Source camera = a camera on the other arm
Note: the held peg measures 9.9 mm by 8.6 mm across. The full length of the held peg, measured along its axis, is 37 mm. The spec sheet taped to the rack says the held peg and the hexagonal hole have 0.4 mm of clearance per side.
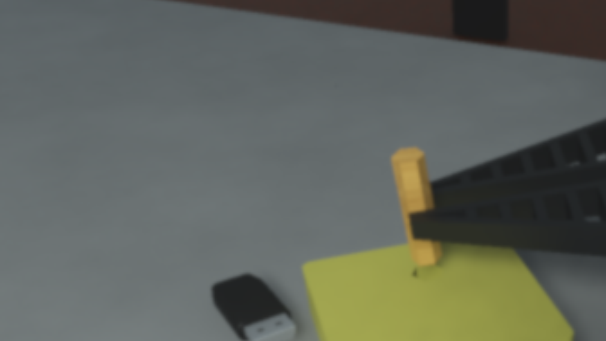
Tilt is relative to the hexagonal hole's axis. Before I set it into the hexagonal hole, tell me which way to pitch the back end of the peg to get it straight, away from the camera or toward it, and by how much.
Away from the camera by 4°
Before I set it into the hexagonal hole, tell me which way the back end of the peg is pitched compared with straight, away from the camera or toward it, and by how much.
Toward the camera by 4°
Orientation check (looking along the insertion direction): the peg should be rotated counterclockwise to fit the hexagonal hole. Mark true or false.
True
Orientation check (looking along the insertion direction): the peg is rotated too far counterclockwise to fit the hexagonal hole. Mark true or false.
False
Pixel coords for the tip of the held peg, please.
[426, 257]
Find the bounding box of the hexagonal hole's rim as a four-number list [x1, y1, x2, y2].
[412, 264, 443, 280]
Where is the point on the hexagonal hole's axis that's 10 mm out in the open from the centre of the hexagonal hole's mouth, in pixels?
[426, 245]
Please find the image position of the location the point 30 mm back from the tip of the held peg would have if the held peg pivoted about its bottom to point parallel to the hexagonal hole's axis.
[420, 171]
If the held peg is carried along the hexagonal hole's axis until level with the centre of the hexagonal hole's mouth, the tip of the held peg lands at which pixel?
[427, 271]
